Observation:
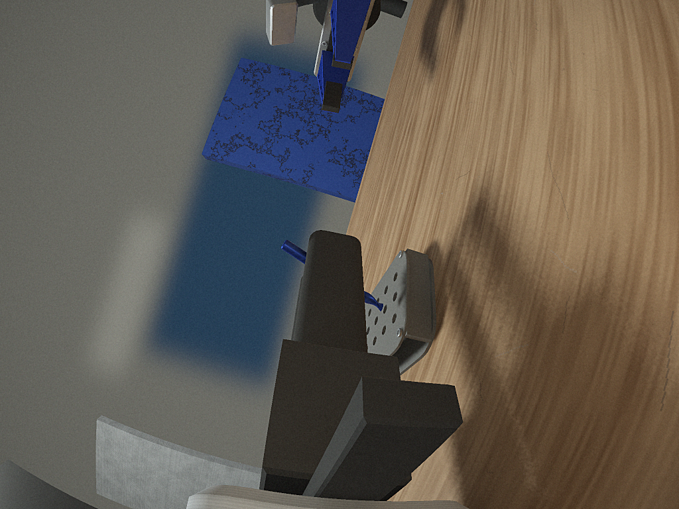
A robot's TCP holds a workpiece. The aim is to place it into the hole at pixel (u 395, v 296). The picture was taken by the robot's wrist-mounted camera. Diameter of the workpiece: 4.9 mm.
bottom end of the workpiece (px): [381, 307]
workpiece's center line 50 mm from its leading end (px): [292, 249]
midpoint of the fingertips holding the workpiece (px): [329, 264]
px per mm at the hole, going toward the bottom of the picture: 2.0
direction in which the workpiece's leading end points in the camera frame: [0.81, 0.54, 0.22]
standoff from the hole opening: 6.9 mm
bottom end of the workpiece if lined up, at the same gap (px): [382, 293]
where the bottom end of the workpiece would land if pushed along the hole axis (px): [395, 311]
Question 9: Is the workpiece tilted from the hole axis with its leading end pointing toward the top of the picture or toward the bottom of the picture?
down
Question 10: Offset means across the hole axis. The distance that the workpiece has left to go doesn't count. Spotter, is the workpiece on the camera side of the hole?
Yes
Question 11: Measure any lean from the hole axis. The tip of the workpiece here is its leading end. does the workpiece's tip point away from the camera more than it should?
yes
